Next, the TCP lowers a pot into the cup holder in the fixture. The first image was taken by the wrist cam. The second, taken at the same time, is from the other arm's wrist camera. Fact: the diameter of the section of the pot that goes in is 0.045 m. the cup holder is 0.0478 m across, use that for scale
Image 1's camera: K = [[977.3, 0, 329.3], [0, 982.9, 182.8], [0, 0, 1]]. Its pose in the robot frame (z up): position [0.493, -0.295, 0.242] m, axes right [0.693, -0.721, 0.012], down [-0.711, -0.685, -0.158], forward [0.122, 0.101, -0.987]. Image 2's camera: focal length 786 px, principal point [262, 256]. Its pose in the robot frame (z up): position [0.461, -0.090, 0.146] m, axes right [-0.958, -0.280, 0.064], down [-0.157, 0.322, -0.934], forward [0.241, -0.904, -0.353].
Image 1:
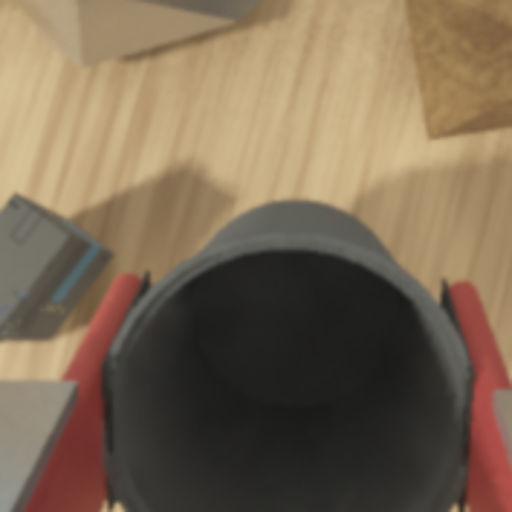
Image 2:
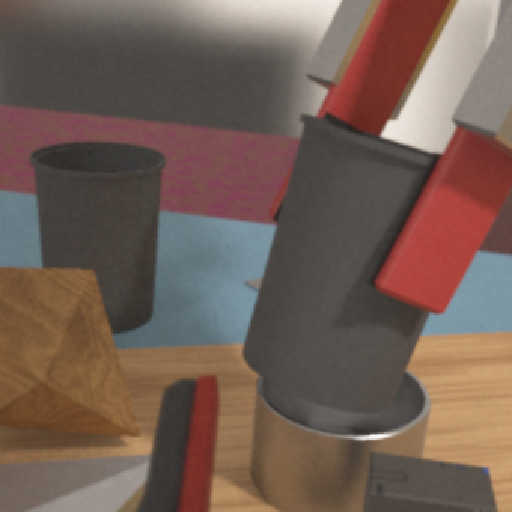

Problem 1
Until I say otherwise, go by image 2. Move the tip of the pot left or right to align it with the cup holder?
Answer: right
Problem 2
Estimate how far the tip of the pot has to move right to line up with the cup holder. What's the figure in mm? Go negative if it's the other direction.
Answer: 7.9
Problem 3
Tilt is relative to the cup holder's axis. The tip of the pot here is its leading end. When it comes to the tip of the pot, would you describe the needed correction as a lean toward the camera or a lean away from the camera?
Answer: Away
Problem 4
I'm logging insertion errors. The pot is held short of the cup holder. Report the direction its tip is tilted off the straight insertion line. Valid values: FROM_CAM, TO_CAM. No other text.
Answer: TO_CAM
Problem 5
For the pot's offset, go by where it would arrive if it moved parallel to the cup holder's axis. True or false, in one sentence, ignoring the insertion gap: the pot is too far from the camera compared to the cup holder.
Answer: False, it is not too far from the camera.
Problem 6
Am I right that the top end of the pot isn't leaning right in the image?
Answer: No
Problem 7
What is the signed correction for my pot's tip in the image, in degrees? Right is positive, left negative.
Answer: 12°
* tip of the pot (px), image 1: [295, 305]
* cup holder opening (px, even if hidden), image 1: [293, 350]
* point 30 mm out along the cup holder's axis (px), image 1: [289, 351]
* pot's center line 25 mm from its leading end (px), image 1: [293, 337]
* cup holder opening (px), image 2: [343, 387]
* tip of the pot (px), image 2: [317, 373]
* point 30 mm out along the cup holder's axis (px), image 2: [353, 294]
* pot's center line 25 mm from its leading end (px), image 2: [344, 293]
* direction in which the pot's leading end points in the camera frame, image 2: [-0.29, 0.93, 0.21]
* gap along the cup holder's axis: 6.1 mm
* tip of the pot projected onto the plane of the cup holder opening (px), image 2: [315, 392]
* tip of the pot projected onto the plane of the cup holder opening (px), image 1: [296, 306]
